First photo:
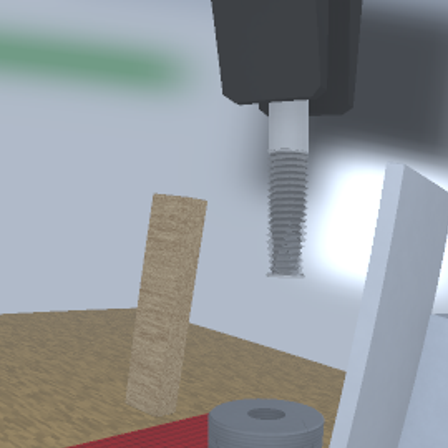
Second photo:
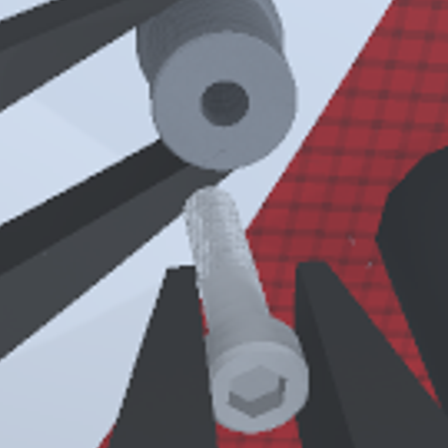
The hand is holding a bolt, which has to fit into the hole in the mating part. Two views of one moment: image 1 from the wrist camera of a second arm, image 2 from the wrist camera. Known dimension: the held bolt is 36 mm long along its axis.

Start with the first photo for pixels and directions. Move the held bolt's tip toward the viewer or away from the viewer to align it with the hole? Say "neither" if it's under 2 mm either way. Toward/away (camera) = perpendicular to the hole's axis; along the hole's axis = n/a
Away
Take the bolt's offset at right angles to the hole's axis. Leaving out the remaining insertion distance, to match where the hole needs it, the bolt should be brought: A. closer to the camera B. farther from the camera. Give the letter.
B
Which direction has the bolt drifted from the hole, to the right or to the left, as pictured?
It has drifted to the right.
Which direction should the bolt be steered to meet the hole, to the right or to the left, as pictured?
It should be steered to the left.
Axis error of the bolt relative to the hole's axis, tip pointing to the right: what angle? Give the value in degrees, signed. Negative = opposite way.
0
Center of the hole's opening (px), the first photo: [266, 413]
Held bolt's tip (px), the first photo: [285, 277]
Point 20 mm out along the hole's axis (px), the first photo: [270, 290]
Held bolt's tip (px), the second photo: [209, 210]
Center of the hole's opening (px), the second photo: [224, 103]
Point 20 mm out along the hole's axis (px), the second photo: [239, 167]
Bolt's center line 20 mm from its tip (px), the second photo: [232, 298]
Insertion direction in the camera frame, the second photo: [0.02, -0.31, 0.95]
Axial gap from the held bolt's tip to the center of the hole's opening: 22.5 mm
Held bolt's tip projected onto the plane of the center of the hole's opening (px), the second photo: [197, 134]
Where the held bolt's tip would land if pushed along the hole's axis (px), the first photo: [279, 423]
